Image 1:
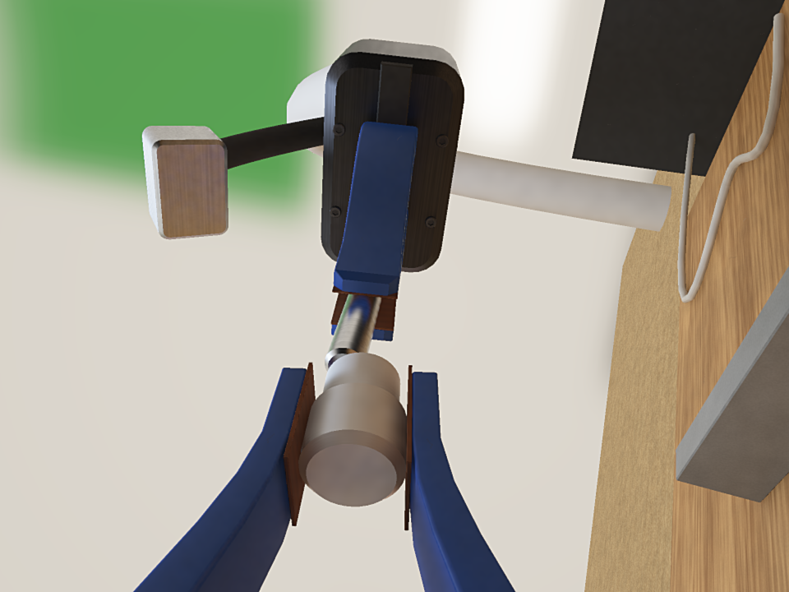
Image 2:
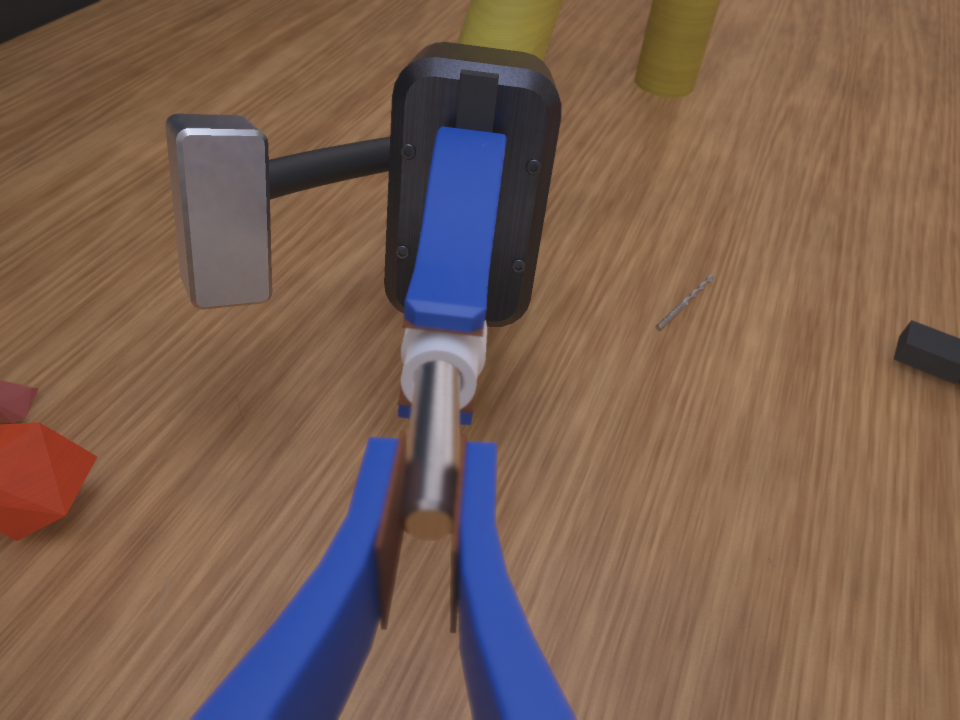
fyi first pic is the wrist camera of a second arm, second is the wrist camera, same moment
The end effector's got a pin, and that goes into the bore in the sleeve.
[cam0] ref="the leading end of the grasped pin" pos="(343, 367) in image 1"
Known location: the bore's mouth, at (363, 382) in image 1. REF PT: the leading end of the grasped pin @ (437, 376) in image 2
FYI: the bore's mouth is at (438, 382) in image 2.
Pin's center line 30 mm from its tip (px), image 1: (364, 300)
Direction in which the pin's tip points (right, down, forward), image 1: [-0.09, 0.47, -0.88]
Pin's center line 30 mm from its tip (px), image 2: (431, 491)
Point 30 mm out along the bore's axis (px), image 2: (422, 483)
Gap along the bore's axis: 4.5 mm
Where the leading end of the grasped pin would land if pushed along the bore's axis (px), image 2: (439, 364)
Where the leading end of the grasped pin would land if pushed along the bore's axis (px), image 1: (341, 381)

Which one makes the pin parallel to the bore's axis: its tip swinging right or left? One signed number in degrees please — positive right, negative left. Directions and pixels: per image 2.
+4

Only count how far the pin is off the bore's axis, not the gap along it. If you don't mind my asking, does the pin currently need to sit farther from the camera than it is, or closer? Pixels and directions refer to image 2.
farther

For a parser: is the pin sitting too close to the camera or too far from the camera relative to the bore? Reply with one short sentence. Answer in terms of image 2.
It is too close to the camera.

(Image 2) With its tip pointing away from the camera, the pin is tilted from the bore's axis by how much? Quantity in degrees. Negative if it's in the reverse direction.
-3

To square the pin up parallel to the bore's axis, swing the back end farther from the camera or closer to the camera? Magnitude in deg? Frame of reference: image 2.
Closer, 3°
